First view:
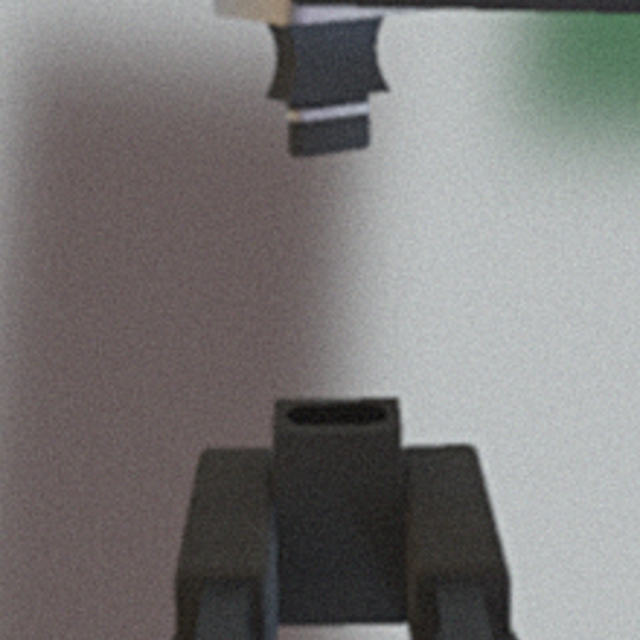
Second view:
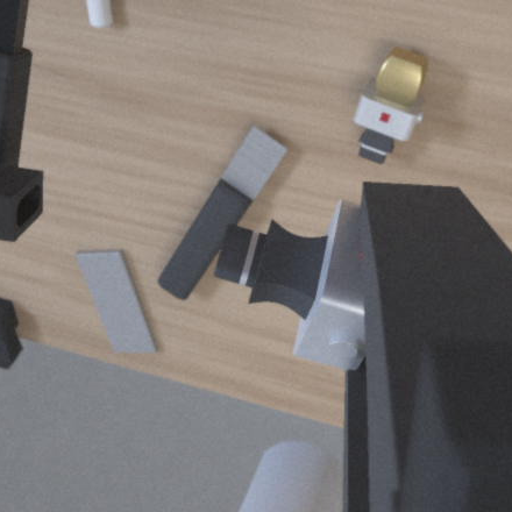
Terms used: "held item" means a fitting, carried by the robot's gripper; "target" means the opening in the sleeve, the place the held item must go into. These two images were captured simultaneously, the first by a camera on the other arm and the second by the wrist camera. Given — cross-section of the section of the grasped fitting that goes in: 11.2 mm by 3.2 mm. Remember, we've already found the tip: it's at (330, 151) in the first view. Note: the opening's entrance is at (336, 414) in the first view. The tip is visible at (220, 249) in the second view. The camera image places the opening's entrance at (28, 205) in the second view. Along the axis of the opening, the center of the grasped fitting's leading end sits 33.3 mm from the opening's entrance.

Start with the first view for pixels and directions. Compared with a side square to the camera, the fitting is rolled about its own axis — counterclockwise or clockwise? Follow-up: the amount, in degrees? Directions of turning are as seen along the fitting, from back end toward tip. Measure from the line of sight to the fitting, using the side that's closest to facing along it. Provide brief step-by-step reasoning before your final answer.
Across its tip, its midline runs from (292, 157) to (366, 146)
Square to the camera, that would run from (287, 153) to (373, 150)
So it's rolled about 30° counterclockwise
Final answer: Counterclockwise, 30°

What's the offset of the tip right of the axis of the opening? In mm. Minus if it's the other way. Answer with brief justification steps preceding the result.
Tip at (330, 151), opening at (336, 414)
Gap along the axis ≈ 33.3 mm
Pushed straight in, it lands at (337, 403)
Its miss has a component of 1.0 px right
Scale that way ≈ 8.0 px/mm
Offset = 1.0 / 8.0 = 0.1 mm
Final answer: +0.1

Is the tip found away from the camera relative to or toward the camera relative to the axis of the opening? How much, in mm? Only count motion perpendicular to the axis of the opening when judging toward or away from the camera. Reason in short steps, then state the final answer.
The first view: tip at (330, 151), opening at (336, 414)
The second view: tip at (220, 249), opening at (28, 205)
Let g be the gap along the axis, d the offset away from the first view's camera, and s the offset to the right in the first view
s ≈ 0.1 mm
In the first view it looks 30.0 mm out along the axis: 0.86 g + 0.51 d = 30.0
In the second view it looks 2.5 mm across the axis (down is positive): 0.94 d + 0.34 s = 2.5
Solving: g = 33.3 mm, d = 2.6 mm
Final answer: Away, 2.6 mm

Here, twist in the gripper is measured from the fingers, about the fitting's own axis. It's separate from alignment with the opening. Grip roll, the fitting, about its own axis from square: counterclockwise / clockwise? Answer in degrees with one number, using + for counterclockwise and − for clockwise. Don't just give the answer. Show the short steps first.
Across its tip, its midline runs from (292, 157) to (366, 146)
Square in the fingers, that would run from (287, 153) to (373, 150)
So it's rolled about 30° counterclockwise
Final answer: +30

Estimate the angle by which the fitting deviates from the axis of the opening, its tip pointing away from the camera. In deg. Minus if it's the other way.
-9

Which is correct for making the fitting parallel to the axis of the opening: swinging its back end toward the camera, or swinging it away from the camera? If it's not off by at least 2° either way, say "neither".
Toward

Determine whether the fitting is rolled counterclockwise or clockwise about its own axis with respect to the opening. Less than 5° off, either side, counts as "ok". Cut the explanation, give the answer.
Counterclockwise

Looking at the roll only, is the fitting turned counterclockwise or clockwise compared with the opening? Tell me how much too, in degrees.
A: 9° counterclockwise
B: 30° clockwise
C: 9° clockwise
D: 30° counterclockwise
D

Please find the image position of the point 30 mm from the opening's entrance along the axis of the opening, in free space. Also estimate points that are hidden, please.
(330, 185)

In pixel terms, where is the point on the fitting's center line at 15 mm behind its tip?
(325, 29)

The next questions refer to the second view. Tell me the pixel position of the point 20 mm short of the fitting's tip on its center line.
(332, 282)

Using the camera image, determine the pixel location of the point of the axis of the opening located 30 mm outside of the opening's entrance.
(203, 231)

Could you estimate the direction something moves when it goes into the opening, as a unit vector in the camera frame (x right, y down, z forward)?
[-0.99, -0.15, 0.01]

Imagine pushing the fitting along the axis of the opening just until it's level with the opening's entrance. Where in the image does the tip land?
(28, 220)

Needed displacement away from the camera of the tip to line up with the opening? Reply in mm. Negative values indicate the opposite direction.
-0.8
